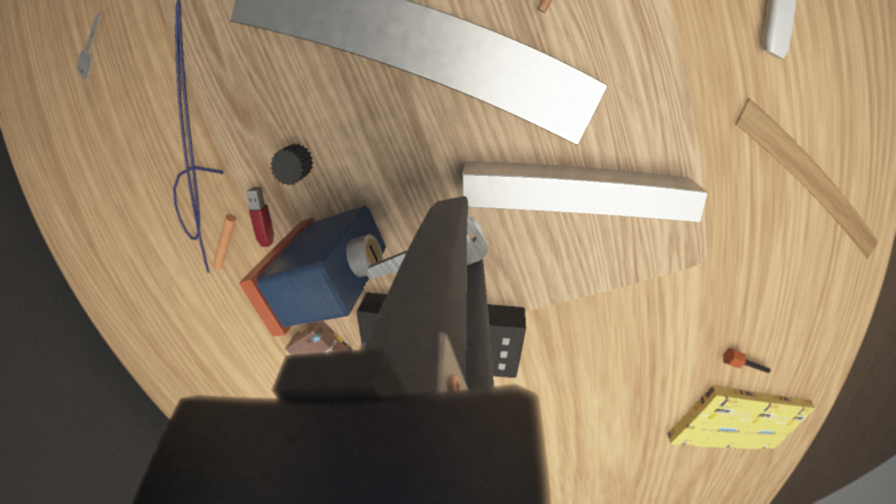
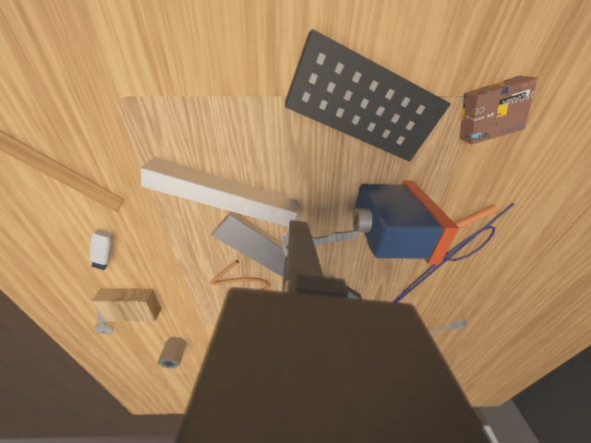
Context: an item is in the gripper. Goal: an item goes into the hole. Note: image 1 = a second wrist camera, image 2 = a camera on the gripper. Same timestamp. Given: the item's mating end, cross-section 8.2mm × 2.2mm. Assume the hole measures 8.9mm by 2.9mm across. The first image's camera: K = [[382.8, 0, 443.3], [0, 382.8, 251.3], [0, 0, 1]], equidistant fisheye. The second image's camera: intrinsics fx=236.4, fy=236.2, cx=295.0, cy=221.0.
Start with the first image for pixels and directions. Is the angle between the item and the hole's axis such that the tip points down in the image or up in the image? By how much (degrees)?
Down, 7°
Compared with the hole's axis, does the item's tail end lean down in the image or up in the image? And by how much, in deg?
Up, 7°
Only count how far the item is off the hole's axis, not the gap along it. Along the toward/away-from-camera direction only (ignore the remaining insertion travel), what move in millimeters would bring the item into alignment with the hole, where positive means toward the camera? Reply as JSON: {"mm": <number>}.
{"mm": -14.7}
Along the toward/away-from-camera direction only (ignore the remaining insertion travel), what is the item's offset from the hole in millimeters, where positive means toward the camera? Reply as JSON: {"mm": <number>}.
{"mm": 14.7}
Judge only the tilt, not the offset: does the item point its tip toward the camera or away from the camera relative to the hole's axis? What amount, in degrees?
Away, 10°
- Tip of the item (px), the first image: (369, 275)
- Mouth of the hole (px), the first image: (373, 253)
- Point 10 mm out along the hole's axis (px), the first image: (392, 248)
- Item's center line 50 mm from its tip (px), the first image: (470, 236)
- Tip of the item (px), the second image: (358, 231)
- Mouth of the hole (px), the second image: (356, 220)
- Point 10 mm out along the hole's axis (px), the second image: (343, 219)
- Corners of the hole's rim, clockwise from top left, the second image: (356, 214), (357, 216), (355, 225), (354, 223)
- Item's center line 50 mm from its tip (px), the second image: (289, 245)
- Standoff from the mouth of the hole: 0.26 cm
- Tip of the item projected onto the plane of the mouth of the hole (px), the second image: (362, 231)
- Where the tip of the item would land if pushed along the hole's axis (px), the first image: (364, 277)
